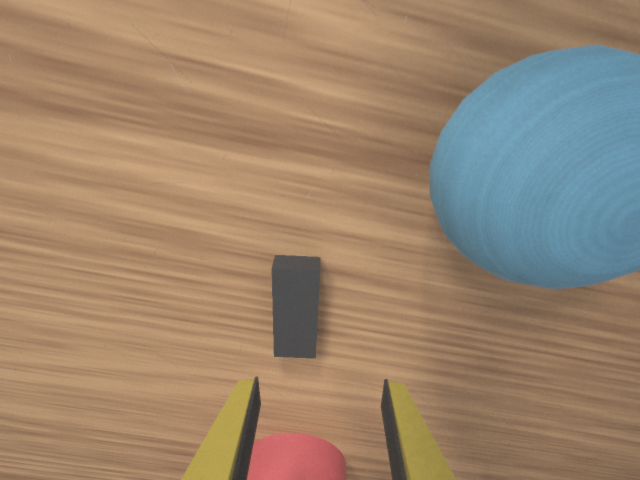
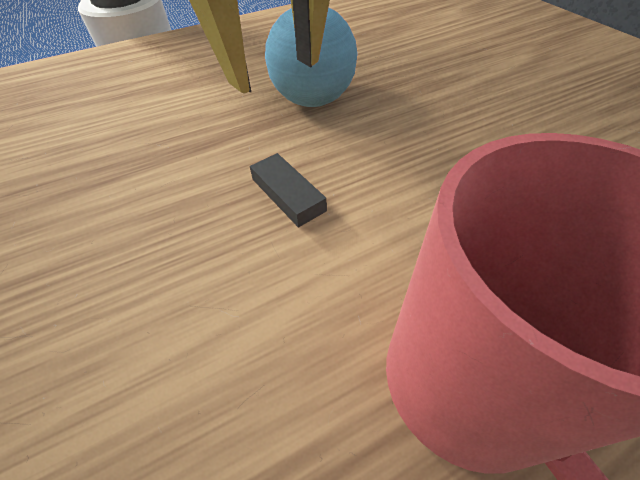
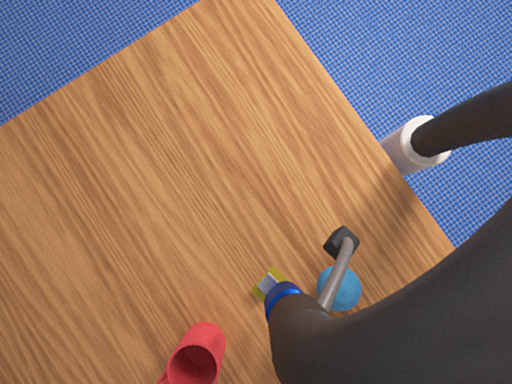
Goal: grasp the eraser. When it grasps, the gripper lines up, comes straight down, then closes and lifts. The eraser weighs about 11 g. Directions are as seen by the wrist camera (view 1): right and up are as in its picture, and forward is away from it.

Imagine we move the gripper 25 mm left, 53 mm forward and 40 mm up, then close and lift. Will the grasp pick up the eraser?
No.
